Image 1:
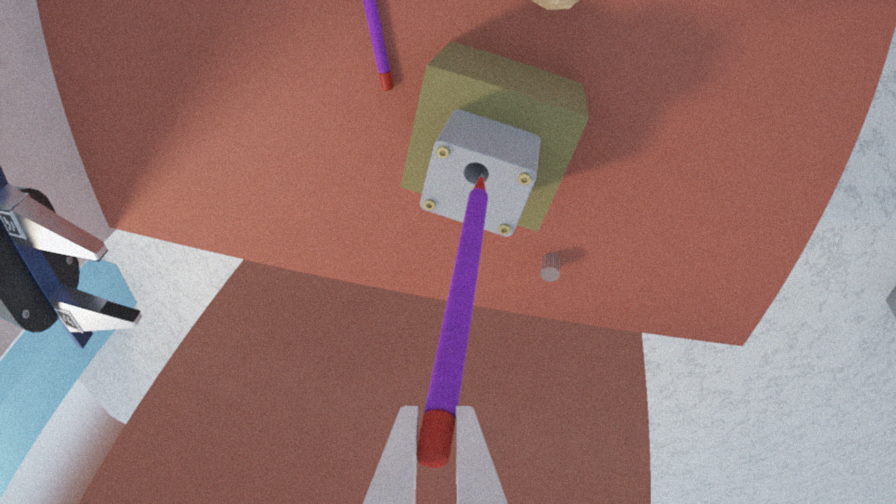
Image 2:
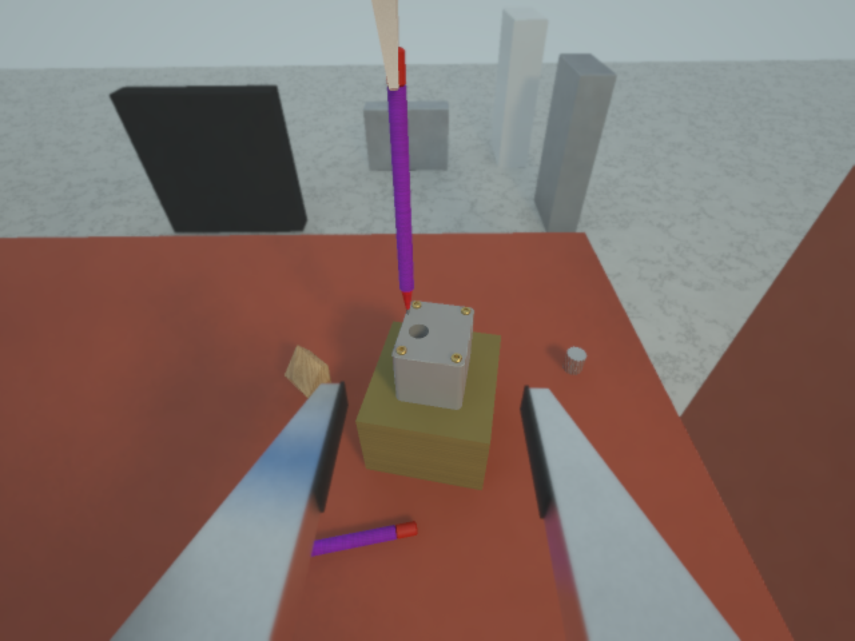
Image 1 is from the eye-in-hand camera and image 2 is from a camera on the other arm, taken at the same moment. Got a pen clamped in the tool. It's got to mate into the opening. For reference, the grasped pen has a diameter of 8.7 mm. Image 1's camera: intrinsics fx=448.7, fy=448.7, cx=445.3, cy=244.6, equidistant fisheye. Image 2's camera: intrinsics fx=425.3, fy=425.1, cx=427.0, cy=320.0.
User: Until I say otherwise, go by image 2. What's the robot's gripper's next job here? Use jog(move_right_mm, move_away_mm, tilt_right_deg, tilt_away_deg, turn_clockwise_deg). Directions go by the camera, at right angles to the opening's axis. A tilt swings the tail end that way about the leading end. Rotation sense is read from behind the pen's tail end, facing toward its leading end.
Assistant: jog(6.2, -4.5, 0, -4, 0)
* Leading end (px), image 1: (482, 173)
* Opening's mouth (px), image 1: (476, 173)
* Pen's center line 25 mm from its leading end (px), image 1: (477, 202)
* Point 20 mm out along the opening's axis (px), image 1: (469, 194)
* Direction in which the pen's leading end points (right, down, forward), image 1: [0.15, -0.62, 0.77]
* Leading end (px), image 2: (408, 314)
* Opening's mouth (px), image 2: (418, 331)
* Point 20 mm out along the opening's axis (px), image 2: (417, 307)
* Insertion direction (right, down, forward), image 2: [0.01, 0.73, 0.68]
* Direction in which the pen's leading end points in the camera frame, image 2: [0.01, 0.78, 0.63]
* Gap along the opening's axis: 10.3 mm
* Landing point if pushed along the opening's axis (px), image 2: (408, 326)
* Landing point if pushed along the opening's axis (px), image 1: (485, 163)
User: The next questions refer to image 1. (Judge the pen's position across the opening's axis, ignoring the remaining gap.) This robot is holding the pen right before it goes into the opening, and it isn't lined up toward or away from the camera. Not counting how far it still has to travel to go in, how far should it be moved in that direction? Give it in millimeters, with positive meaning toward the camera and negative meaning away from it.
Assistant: -7.1 mm
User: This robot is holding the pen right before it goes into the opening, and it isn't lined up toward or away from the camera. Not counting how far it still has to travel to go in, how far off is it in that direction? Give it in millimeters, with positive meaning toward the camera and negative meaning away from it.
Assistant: +7.1 mm
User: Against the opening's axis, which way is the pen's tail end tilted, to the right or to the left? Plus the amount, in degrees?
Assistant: 4.0° right
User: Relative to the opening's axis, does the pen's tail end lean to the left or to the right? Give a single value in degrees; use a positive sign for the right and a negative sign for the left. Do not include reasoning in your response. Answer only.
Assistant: 4.0
